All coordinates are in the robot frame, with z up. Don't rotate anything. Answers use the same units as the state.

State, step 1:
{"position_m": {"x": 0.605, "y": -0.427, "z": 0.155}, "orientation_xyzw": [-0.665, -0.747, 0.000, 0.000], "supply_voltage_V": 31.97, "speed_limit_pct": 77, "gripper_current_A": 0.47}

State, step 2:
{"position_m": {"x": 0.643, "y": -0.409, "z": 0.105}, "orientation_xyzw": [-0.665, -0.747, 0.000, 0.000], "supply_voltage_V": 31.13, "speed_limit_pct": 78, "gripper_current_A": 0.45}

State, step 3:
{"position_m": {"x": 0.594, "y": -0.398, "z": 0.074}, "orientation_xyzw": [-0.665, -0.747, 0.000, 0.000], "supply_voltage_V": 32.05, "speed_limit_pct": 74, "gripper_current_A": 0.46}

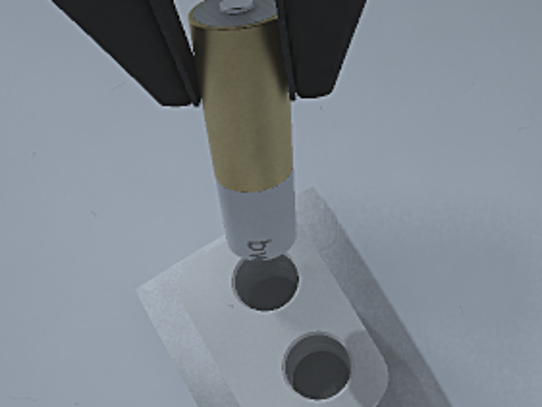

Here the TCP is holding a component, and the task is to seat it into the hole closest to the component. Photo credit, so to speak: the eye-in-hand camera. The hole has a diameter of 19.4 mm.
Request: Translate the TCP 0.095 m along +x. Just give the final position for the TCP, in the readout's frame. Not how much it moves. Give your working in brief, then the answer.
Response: Now at {"x": 0.594, "y": -0.398, "z": 0.074}
Move by {"x": 0.095, "y": 0.000, "z": 0.000}
x: 0.594 + 0.095 = 0.689
y: -0.398 + 0.000 = -0.398
z: 0.074 + 0.000 = 0.074
Answer: {"x": 0.689, "y": -0.398, "z": 0.074}
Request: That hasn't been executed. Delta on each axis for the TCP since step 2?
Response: {"x": -0.049, "y": 0.011, "z": -0.031}
